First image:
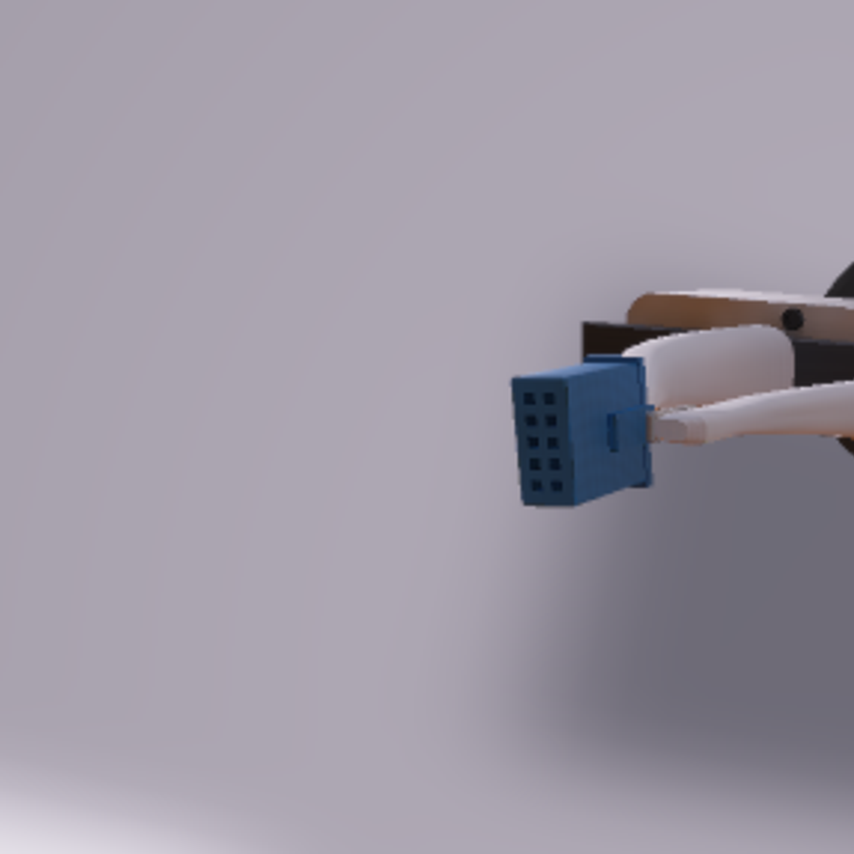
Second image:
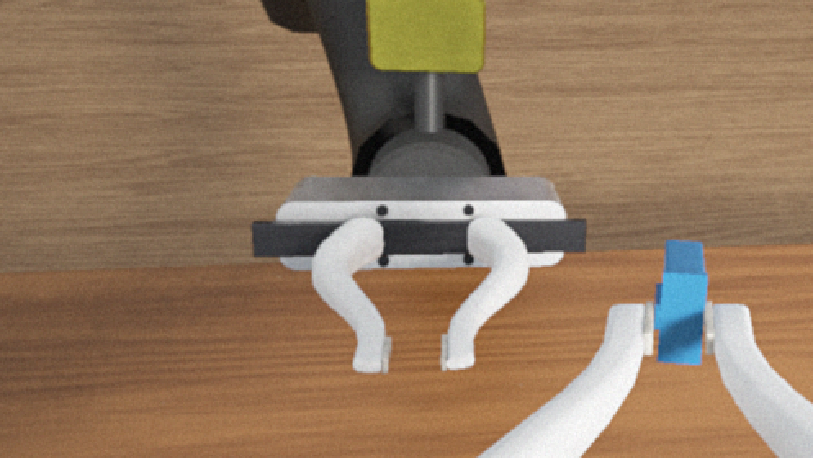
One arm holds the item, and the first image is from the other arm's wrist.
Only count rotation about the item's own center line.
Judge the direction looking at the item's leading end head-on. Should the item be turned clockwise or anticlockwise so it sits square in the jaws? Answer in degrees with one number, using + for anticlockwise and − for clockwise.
-4.1

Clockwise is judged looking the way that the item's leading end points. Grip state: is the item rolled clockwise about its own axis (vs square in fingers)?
Yes

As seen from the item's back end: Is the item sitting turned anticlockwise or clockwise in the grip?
Clockwise

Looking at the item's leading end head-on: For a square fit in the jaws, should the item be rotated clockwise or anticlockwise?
Clockwise
